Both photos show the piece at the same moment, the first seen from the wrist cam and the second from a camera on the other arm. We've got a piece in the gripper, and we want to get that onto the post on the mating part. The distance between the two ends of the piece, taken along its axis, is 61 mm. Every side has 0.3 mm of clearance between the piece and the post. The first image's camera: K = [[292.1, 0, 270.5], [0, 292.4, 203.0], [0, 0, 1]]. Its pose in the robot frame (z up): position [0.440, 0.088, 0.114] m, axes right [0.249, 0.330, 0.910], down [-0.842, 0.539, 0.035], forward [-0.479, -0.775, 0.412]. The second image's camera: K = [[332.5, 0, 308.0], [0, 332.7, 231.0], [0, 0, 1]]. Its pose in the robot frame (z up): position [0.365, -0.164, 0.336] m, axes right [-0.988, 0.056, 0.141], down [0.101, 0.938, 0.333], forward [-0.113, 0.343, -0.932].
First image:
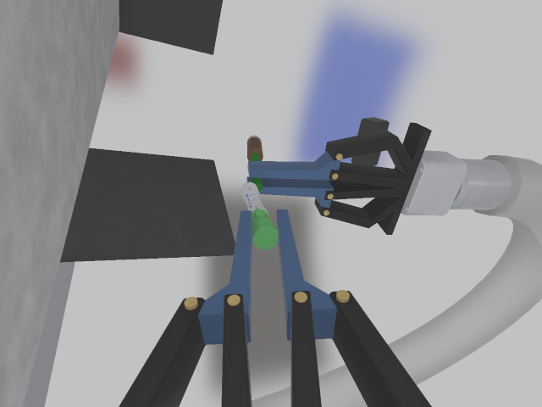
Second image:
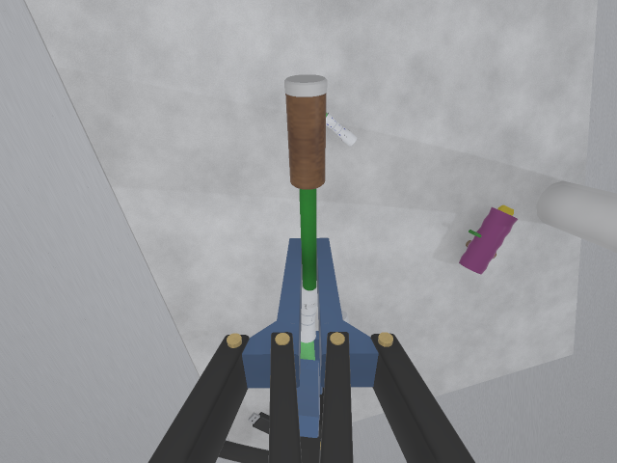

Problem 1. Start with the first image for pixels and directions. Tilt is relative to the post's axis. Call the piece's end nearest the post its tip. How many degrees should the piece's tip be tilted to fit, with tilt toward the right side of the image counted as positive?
8°
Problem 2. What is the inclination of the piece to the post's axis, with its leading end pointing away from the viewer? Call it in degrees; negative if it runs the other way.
3
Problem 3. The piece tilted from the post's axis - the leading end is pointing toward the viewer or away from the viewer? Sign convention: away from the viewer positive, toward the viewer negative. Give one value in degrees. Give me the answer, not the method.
3
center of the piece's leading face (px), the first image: (249, 189)
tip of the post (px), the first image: (257, 187)
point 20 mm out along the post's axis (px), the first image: (258, 201)
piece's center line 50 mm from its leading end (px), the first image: (262, 227)
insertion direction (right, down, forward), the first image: [-0.07, -0.51, 0.86]
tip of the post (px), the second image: (309, 285)
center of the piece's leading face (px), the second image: (309, 283)
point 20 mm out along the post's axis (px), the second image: (310, 312)
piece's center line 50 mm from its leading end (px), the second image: (304, 351)
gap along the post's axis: 4.0 mm
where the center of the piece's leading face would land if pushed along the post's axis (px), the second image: (309, 277)
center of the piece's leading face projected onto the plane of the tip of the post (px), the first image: (249, 186)
